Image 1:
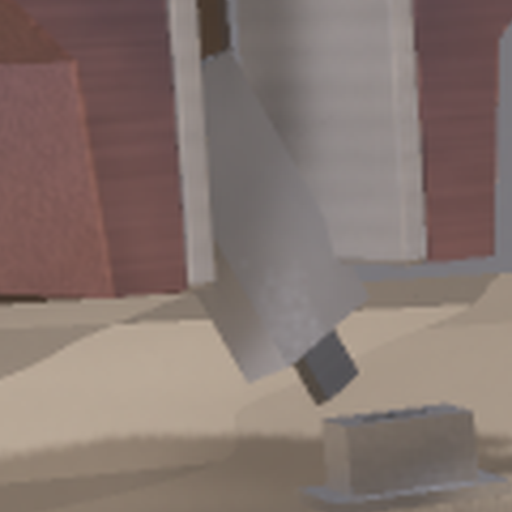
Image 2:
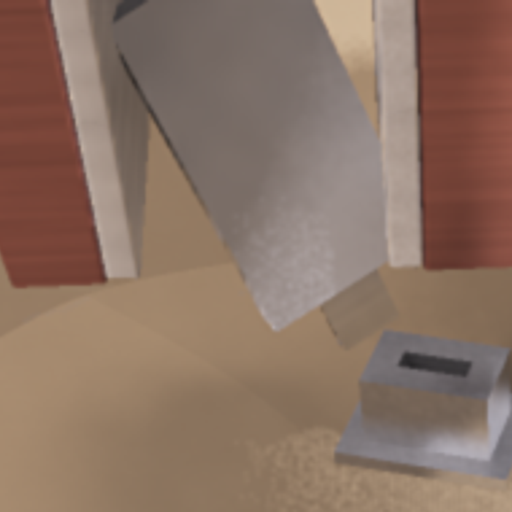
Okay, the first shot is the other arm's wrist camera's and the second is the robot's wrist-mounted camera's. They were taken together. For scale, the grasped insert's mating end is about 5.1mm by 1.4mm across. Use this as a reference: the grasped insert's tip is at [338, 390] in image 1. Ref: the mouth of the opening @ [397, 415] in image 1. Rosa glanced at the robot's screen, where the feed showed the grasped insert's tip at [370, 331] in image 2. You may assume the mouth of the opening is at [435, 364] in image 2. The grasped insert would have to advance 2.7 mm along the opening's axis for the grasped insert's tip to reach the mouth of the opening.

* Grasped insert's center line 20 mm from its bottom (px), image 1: [214, 172]
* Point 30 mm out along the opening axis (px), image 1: [364, 44]
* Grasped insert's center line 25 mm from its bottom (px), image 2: [205, 9]
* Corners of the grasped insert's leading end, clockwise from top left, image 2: [340, 346], [395, 311], [400, 316], [345, 351]
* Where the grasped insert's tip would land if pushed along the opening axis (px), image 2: [373, 361]
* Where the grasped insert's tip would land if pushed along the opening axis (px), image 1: [341, 423]

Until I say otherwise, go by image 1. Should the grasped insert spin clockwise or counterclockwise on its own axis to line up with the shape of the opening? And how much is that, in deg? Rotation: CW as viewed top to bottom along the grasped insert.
Clockwise, 39°

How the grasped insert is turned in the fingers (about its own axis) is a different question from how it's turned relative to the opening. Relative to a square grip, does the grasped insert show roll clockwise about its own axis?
No

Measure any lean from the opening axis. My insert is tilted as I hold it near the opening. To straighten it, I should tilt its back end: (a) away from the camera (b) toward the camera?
a

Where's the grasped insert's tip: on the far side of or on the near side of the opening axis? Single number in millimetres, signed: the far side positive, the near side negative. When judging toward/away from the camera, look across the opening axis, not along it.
-2.2

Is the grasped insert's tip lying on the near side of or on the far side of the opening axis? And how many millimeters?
Near side, 2.2 mm

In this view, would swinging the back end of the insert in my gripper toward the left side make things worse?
Yes

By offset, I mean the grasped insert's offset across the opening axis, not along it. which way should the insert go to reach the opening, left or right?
right

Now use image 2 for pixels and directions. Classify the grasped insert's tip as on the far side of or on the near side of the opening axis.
Far side

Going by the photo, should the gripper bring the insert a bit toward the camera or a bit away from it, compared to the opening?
A bit toward the camera, 0.8 mm.
